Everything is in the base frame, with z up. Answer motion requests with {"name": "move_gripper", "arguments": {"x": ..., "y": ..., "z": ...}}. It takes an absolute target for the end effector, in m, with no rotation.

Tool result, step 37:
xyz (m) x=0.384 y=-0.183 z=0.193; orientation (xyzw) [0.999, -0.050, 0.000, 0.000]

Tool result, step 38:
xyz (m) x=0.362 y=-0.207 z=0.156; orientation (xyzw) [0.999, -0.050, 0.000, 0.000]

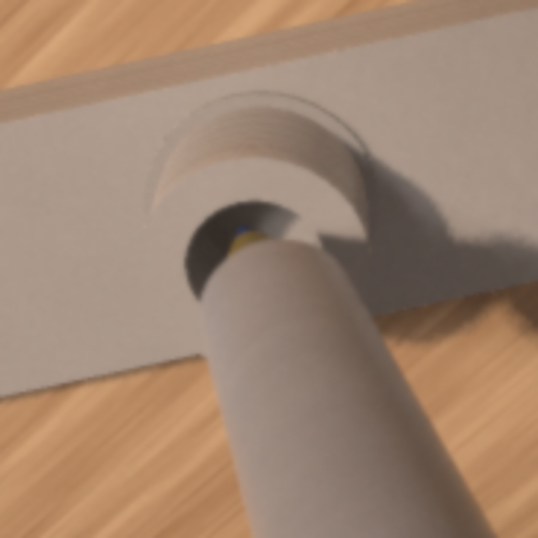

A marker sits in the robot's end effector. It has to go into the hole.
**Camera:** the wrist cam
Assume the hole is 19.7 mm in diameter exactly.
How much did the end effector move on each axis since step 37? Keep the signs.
x=-0.022 y=-0.024 z=-0.037
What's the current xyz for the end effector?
x=0.362 y=-0.207 z=0.156
